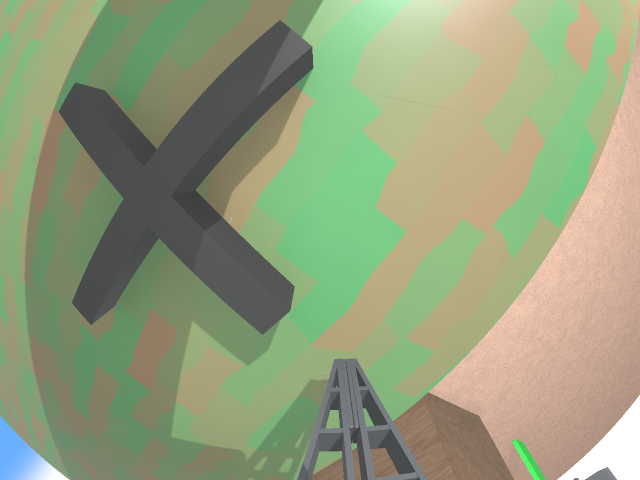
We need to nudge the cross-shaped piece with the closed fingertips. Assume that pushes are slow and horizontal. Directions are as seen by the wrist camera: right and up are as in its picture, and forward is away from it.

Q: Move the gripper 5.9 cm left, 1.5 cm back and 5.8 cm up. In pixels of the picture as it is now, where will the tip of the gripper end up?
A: (176, 218)

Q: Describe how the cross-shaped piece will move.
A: It slides along with almost no turn.
